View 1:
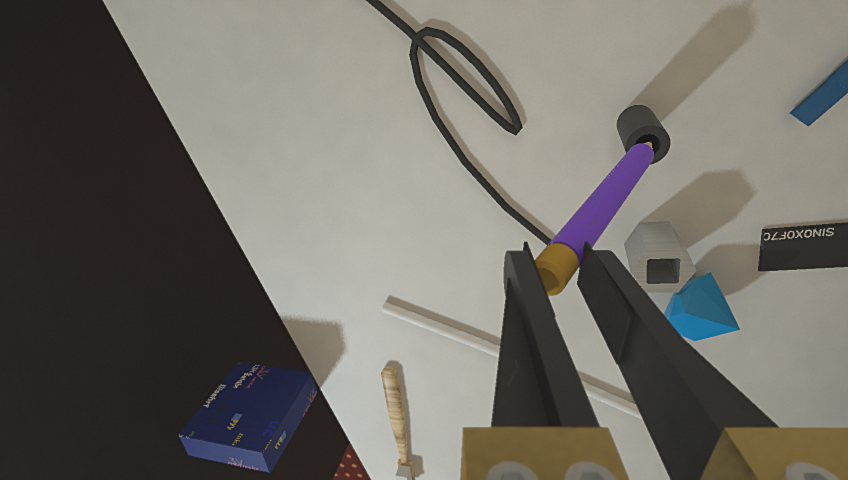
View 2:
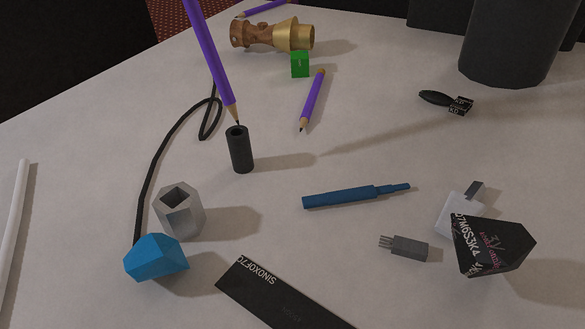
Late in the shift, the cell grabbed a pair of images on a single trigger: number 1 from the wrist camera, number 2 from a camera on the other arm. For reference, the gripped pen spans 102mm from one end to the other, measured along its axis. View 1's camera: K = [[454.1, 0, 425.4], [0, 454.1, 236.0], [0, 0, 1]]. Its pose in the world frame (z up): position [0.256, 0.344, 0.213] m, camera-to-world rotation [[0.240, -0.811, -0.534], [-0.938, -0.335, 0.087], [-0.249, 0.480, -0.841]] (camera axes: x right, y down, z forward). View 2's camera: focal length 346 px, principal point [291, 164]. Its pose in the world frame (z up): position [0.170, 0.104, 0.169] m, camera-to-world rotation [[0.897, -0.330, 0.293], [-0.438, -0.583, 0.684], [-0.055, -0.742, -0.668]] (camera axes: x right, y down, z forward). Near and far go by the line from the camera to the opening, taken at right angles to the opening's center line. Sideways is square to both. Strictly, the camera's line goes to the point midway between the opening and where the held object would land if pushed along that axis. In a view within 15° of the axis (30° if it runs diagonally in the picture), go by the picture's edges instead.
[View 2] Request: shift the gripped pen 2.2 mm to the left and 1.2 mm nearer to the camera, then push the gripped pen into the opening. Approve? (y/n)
No. Tilt the gripped pen's rear end 10 deg to the right and 17 deg nearer to the camera, pivoting on its leading end. Then make that move, and push it straight in.
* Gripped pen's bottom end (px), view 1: [650, 142]
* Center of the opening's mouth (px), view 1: [647, 145]
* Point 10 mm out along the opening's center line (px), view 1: [652, 154]
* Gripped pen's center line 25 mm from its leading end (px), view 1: [634, 163]
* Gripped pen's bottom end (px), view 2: [238, 125]
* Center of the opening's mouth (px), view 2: [236, 131]
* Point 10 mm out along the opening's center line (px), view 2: [234, 119]
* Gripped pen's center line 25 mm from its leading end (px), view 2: [224, 89]
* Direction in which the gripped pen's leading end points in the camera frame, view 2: [0.29, 0.85, 0.43]
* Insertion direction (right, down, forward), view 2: [0.06, 0.74, 0.67]
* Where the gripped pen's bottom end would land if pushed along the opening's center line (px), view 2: [239, 130]
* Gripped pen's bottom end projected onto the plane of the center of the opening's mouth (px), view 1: [649, 139]

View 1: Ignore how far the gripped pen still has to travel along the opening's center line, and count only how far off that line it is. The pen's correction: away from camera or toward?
Away from the camera.

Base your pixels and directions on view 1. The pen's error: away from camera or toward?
Toward the camera.
